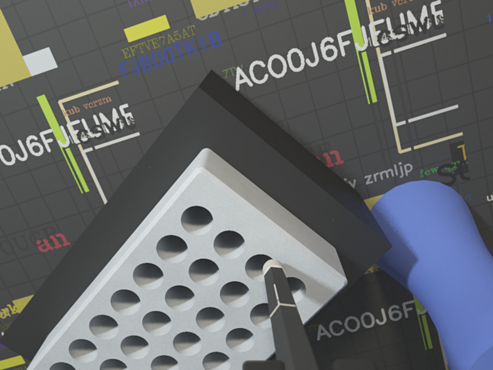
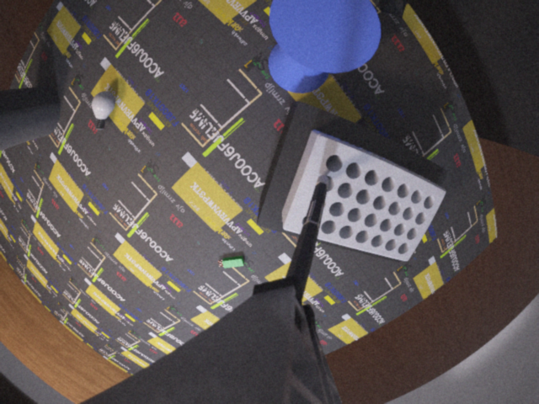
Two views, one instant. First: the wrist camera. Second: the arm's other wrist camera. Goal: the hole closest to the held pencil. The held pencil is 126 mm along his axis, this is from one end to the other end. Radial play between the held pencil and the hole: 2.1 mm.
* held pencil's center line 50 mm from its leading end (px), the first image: [283, 308]
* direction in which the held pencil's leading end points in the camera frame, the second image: [0.30, -0.47, 0.83]
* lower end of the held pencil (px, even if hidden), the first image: [273, 269]
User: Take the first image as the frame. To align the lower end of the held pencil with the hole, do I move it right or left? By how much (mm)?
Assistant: left, 5.0 mm
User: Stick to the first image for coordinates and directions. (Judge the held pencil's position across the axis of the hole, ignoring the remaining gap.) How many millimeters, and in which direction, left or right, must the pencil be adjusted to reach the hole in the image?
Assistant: 5.0 mm, left
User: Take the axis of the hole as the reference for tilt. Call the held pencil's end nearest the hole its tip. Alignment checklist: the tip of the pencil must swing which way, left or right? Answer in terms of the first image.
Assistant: right
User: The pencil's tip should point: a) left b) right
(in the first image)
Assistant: b
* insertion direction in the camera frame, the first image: [0.01, -0.34, 0.94]
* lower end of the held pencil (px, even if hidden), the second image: [323, 180]
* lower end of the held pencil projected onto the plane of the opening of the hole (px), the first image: [272, 264]
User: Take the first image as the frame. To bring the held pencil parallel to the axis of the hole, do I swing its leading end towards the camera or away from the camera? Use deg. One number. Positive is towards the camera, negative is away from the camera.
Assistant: 18
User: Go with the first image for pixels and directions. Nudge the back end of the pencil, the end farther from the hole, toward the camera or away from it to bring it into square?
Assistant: Away from it
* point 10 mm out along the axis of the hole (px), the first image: [261, 281]
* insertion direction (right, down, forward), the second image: [0.01, -0.39, 0.92]
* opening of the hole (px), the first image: [260, 267]
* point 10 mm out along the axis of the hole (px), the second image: [329, 188]
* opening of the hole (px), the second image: [326, 183]
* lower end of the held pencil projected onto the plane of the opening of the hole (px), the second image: [322, 178]
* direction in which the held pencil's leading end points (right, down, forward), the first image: [0.01, -0.03, 1.00]
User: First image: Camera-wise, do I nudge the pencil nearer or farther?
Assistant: farther
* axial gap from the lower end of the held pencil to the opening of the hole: 3.7 mm
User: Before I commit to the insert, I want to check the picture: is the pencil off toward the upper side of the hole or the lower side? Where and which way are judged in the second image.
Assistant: It's off toward the upper side in the picture.
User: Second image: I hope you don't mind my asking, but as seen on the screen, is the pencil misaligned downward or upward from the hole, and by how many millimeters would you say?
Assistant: Upward, 4.0 mm
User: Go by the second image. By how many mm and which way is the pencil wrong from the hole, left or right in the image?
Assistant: 3.2 mm left
